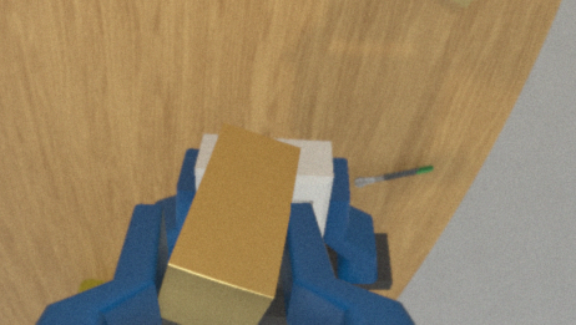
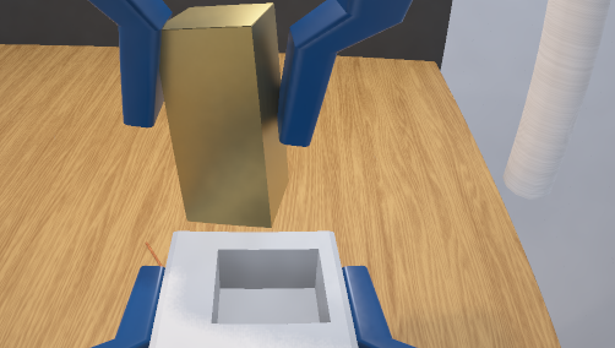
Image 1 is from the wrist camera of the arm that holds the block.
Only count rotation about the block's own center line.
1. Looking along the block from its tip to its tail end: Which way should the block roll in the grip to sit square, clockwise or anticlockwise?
clockwise
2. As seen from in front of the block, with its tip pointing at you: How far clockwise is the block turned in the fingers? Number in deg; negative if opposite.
-14
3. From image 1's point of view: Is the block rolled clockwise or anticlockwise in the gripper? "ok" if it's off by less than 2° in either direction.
clockwise
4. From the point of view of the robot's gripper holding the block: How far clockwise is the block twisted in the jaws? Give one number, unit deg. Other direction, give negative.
14
